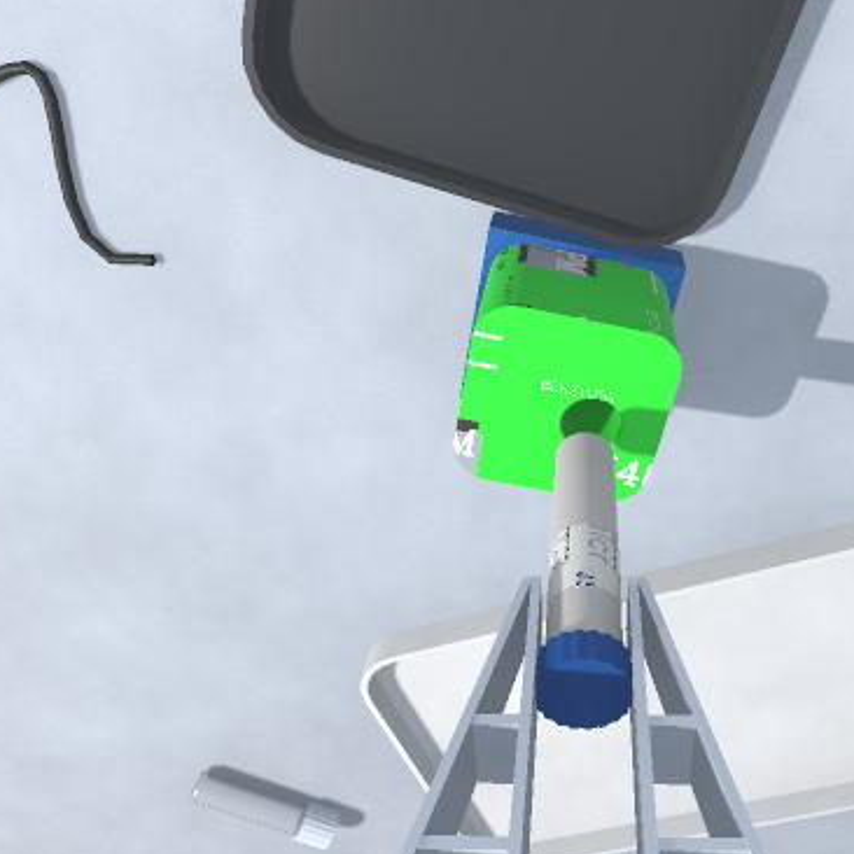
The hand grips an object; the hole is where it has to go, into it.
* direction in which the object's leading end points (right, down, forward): [0.01, -0.51, 0.86]
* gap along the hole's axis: 13 mm
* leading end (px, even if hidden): (585, 454)
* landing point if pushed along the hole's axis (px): (585, 424)
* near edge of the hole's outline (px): (591, 399)
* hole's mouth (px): (591, 425)
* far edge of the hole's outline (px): (591, 451)
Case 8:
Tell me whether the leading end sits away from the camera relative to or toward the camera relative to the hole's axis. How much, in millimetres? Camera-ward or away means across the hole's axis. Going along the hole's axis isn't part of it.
0 mm
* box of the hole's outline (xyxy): [561, 399, 621, 450]
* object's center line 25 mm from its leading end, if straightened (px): (584, 525)
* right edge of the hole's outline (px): (622, 425)
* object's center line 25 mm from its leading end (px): (584, 525)
